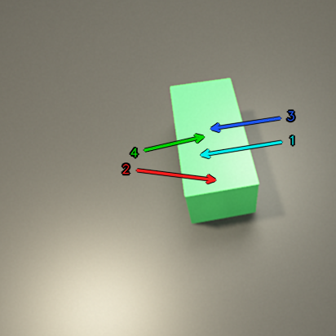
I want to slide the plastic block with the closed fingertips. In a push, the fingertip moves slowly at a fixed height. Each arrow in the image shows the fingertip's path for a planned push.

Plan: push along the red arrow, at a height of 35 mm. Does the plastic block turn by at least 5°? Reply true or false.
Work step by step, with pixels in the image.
The push goes from [137, 170] to [214, 179].
In the image, it goes mostly right.
The center of mass is at [211, 147]. Projected to the push's height, it's at [211, 141].
The push's line passes below the center of mass.
Pushing right, below the center of mass, turns it counterclockwise.
Answer: true
